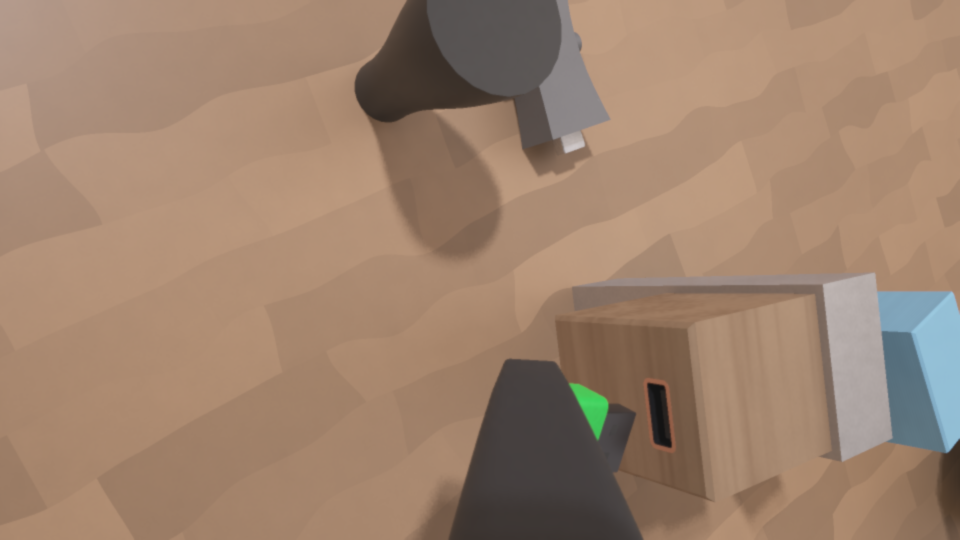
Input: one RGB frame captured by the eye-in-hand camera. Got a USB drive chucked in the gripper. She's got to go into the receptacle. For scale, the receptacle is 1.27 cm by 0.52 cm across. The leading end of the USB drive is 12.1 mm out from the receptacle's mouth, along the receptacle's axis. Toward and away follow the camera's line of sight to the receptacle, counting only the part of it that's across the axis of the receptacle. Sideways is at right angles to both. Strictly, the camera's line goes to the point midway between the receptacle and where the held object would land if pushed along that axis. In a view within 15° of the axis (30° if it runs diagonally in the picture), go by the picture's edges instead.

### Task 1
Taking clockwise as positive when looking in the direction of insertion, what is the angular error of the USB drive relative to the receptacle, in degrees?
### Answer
17°

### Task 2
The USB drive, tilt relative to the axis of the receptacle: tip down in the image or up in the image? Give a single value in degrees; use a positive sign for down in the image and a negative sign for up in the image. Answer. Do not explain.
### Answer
10

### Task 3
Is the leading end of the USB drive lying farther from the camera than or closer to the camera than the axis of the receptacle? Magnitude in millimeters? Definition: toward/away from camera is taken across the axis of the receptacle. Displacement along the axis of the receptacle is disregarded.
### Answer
Closer, 0.5 mm

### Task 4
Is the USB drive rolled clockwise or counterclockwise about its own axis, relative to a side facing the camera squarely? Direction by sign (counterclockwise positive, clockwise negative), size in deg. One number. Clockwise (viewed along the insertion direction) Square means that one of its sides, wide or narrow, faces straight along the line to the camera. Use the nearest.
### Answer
-27

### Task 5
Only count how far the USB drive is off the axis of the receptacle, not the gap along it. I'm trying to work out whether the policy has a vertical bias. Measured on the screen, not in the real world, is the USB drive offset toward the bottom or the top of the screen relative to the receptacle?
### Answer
Bottom

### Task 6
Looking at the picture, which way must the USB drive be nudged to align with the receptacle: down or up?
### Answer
Up

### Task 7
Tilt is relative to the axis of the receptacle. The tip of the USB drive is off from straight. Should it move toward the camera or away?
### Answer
toward

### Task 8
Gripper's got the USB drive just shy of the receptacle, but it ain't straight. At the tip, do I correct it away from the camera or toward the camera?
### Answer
Toward
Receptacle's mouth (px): (659, 414)
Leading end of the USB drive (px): (618, 437)
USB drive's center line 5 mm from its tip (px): (602, 438)
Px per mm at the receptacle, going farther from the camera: 3.4
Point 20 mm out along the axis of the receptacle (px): (581, 440)
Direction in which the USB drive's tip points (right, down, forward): [0.72, 0.16, 0.68]
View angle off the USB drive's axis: 36°
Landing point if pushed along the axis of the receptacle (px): (664, 422)
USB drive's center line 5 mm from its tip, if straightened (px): (598, 444)
